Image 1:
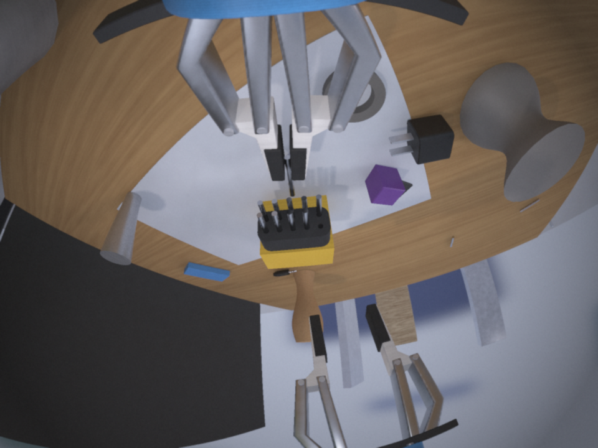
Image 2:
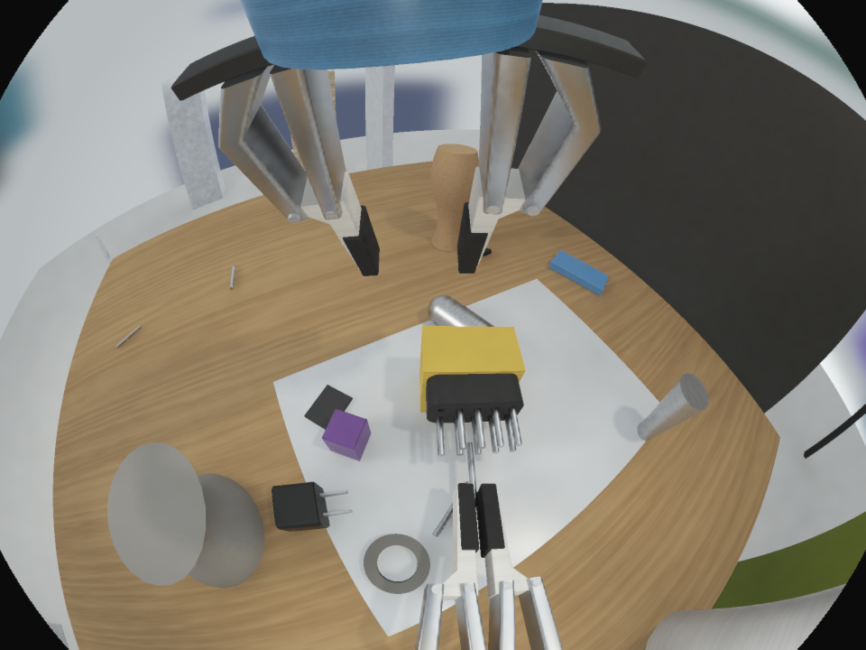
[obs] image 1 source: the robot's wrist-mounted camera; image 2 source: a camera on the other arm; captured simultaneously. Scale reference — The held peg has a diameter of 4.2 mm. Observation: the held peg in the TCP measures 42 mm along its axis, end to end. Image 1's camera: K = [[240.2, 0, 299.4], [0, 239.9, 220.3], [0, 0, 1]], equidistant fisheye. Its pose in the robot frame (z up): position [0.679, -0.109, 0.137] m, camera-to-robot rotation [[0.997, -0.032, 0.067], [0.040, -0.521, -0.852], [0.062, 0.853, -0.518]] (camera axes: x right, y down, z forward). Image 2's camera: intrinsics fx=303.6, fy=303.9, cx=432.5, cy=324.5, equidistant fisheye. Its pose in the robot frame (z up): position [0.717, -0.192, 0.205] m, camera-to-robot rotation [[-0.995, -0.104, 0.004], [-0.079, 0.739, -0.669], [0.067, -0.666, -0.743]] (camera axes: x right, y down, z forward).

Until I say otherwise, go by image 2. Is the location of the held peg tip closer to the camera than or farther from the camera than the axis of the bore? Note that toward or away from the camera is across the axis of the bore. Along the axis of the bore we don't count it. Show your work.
Image 2: tip at [469, 443], bore at [440, 410]
Image 1: tip at [292, 194], bore at [320, 226]
Let g be the gap along the axis, d the offset away from image 2's camera, and s the offset to the right in image 2
s ≈ 15.6 mm
In image 2 it looks 22.7 mm out along the axis: 0.9 g + 0.43 d - 0.02 s = 22.7
In image 1 it looks 25.3 mm out along the axis: 0.49 g + 0.84 d - 0.22 s = 25.3
Solving: g = 12.8 mm, d = 26.7 mm
Answer: farther
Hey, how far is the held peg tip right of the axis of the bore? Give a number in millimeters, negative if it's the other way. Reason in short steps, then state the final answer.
Tip at [469, 443], bore at [440, 410]
Gap along the axis ≈ 12.8 mm
Pushed straight in, it lands at [467, 425]
Its miss has a component of 25.2 px right
Scale that way ≈ 1.62 px/mm
Offset = 25.2 / 1.62 = 15.6 mm
Answer: 15.6
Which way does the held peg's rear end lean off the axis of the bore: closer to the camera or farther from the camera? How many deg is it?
closer, 2 degrees
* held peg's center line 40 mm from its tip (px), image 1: [287, 159]
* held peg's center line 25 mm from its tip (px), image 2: [472, 480]
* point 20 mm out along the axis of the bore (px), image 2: [442, 442]
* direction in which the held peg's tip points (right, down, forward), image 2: [-0.02, -0.73, 0.69]
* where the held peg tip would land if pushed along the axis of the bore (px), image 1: [294, 203]
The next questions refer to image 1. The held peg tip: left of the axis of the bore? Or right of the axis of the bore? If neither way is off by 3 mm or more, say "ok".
left
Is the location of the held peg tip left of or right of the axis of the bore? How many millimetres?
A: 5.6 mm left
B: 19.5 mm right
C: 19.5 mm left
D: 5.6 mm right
C
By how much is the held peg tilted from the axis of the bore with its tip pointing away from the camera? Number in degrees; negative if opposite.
2
